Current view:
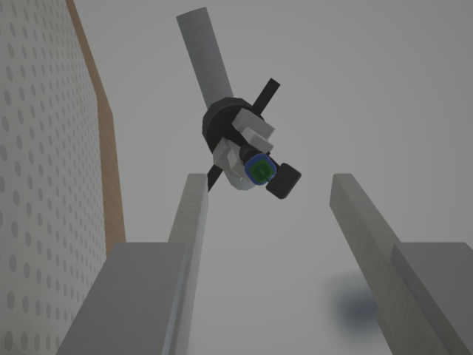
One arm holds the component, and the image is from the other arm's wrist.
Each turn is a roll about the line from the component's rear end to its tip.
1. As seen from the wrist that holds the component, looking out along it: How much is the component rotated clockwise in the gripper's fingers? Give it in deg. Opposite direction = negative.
-19

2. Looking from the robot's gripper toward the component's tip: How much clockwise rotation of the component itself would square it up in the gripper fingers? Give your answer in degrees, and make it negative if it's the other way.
19

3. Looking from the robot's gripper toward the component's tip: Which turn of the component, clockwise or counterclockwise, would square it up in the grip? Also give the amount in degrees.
19 deg clockwise

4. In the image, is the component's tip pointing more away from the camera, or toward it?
Toward
